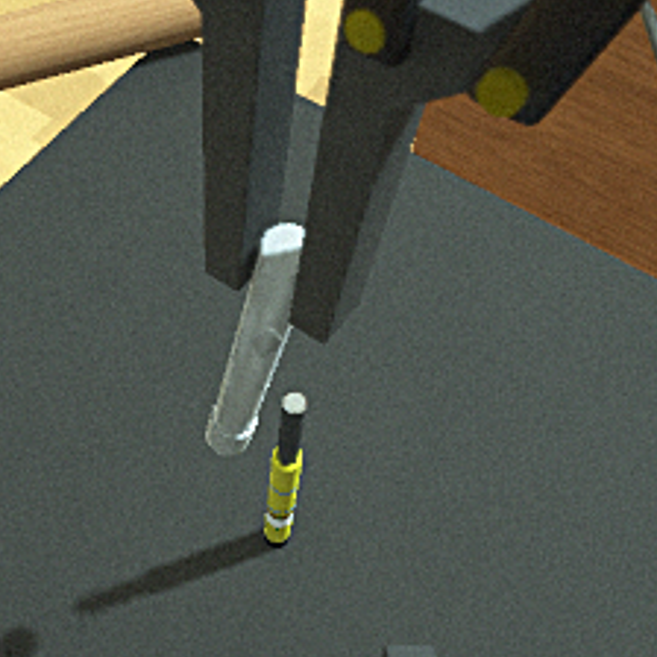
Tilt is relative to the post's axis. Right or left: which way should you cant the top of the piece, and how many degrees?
Left, 7 degrees
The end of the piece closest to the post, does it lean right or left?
It leans left.
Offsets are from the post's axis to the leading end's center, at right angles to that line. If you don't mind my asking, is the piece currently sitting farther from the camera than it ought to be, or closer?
closer
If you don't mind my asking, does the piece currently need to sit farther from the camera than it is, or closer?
farther
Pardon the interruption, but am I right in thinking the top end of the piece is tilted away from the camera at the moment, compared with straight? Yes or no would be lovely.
No
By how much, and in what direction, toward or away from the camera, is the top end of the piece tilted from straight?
5° toward the camera
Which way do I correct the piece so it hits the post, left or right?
right
